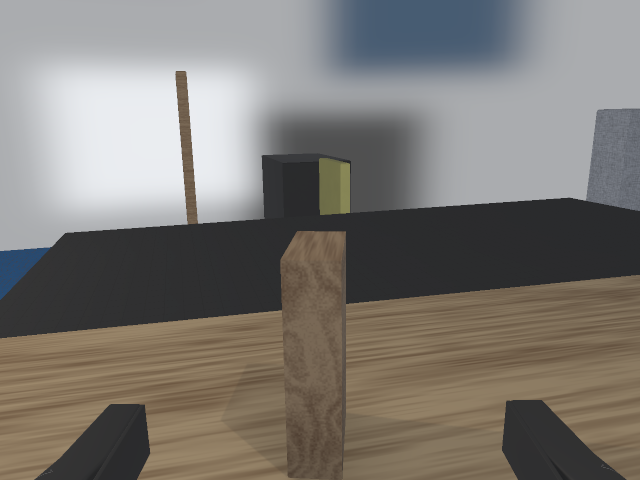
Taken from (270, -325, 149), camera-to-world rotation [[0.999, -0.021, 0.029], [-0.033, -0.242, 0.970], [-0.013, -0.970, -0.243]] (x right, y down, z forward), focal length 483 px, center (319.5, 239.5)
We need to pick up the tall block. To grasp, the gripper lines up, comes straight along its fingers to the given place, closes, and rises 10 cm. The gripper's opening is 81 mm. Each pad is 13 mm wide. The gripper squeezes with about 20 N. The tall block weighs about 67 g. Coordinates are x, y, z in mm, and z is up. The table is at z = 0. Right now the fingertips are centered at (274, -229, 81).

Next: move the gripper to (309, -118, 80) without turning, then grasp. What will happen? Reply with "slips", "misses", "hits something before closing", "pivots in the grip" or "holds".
hits something before closing
